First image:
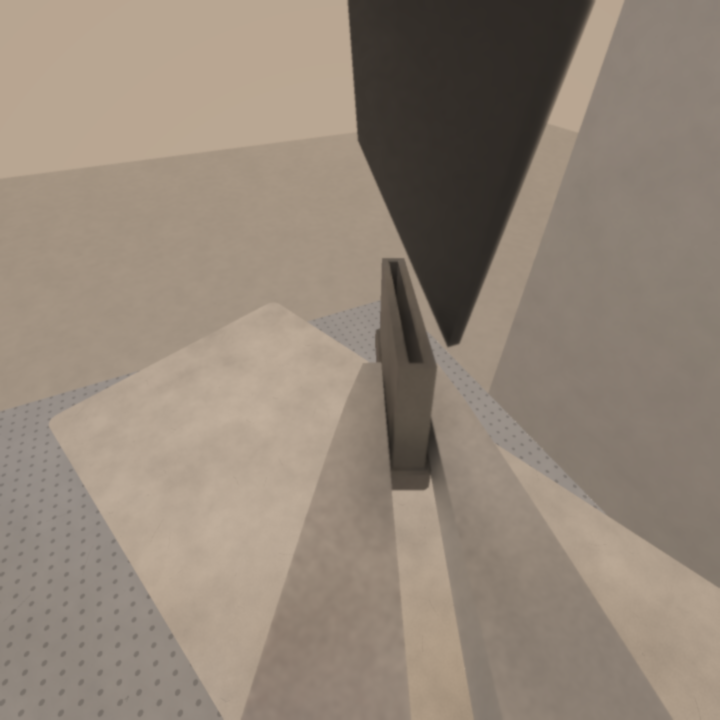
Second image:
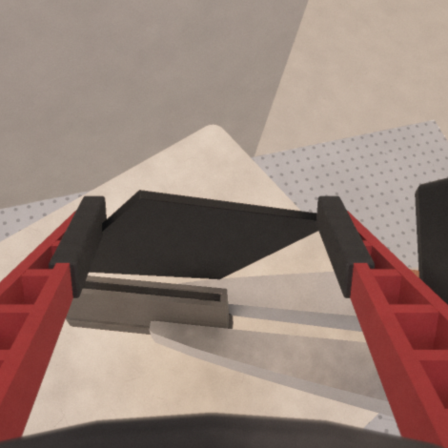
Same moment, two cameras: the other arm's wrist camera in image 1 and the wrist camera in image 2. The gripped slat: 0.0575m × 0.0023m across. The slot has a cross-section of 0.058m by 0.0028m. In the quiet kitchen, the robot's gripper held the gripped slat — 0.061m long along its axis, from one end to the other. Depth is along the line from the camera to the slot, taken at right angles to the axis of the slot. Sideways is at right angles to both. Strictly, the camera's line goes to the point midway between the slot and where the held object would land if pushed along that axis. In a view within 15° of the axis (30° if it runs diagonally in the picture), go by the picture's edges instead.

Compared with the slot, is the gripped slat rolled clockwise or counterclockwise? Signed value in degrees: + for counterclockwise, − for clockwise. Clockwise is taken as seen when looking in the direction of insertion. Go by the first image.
15
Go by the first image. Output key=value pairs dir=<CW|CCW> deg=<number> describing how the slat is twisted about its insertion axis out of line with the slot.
dir=CCW deg=15
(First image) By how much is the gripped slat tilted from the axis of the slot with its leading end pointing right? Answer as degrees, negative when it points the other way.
0
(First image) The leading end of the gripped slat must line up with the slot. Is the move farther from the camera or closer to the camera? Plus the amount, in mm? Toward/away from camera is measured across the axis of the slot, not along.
5.0 mm farther
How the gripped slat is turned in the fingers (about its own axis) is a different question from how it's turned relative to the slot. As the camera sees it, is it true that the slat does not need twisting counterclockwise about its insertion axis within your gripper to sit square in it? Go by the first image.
Yes
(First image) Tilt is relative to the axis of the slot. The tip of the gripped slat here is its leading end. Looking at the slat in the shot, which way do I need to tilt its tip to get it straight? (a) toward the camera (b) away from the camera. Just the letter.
a
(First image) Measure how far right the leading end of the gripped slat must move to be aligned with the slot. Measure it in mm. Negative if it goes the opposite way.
1.1
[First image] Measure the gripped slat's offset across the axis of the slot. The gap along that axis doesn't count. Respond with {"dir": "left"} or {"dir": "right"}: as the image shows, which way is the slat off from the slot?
{"dir": "left"}
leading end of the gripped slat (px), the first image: (401, 228)
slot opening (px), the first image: (402, 297)
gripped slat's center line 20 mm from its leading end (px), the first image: (405, 142)
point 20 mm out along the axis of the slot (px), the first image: (407, 212)
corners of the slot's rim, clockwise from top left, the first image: (388, 260), (398, 260), (424, 362), (408, 362)
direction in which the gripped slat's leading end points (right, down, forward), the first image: [0.06, 0.40, 0.92]
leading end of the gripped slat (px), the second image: (144, 272)
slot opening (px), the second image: (138, 289)
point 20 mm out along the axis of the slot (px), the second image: (129, 263)
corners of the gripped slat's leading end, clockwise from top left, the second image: (57, 263), (218, 273), (219, 279), (57, 270)
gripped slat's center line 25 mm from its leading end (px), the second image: (179, 249)
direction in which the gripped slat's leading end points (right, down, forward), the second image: [-0.50, 0.33, 0.80]
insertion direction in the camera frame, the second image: [0.05, 0.52, 0.85]
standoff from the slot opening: 17.7 mm
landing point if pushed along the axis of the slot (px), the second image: (151, 294)
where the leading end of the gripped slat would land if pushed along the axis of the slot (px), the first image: (397, 306)
